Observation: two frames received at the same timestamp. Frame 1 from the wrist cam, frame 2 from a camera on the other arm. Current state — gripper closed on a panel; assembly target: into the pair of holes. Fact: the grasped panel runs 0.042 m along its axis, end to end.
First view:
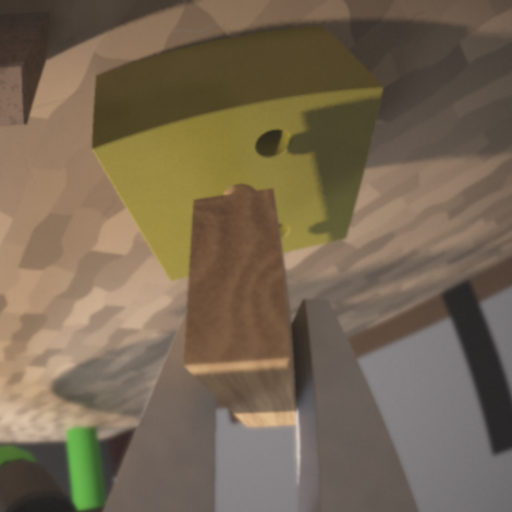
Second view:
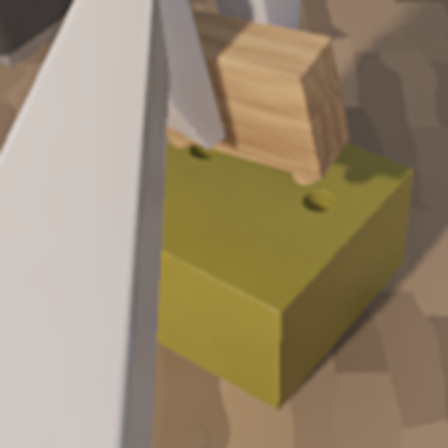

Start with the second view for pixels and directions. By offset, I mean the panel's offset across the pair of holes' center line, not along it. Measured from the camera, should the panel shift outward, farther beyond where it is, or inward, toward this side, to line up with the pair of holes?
Outward
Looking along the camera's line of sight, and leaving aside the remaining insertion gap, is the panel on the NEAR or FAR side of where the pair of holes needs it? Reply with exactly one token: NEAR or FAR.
NEAR
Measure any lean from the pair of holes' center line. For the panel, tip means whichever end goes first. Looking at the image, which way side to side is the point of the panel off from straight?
Right
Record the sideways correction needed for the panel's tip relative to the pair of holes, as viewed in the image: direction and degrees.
Left, 11°
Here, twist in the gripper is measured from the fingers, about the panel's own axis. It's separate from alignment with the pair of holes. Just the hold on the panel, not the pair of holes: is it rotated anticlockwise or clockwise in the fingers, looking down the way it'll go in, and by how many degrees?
Anticlockwise, 14°
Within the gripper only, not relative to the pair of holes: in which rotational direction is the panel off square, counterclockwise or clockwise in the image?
Counterclockwise
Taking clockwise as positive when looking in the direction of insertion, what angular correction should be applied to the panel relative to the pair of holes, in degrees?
4°
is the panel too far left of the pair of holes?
yes
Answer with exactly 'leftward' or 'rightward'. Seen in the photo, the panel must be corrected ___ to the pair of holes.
rightward
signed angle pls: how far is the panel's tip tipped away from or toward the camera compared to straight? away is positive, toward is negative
+6°
